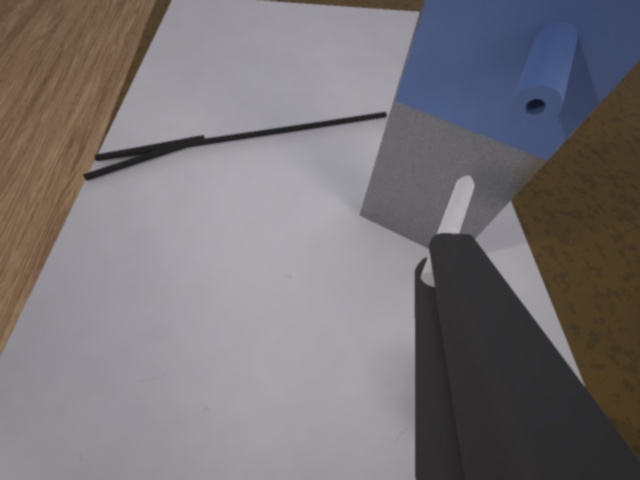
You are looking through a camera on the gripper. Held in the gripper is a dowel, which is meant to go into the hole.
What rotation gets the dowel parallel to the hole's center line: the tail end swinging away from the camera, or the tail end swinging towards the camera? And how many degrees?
Away, 5 degrees
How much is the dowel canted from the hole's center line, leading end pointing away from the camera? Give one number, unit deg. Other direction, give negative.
5
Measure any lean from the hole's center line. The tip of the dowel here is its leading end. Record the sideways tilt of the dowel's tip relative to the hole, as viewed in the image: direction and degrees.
Left, 2°
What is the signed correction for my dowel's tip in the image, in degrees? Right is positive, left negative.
2°
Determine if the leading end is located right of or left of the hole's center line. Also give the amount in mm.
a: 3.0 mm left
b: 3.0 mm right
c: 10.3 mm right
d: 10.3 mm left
d
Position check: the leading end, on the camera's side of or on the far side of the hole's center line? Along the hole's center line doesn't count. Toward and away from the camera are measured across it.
Far side
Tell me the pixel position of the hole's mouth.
(535, 106)
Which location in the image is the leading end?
(467, 178)
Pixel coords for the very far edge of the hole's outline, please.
(532, 114)
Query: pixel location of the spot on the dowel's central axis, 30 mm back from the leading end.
(438, 261)
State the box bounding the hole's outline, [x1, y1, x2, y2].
[525, 98, 545, 114]
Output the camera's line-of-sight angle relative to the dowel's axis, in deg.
37 degrees
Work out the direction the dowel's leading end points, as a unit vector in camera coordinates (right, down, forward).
[0.46, -0.68, 0.57]
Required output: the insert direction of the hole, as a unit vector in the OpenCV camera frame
[0.48, -0.73, 0.49]
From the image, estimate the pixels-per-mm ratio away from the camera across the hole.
3.3
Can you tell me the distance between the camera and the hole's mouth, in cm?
12.2 cm
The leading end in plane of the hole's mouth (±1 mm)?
No
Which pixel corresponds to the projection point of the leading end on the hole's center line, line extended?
(512, 181)
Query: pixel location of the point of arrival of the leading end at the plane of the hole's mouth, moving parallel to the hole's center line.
(495, 108)
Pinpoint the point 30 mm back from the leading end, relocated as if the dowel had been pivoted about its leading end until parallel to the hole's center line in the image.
(431, 267)
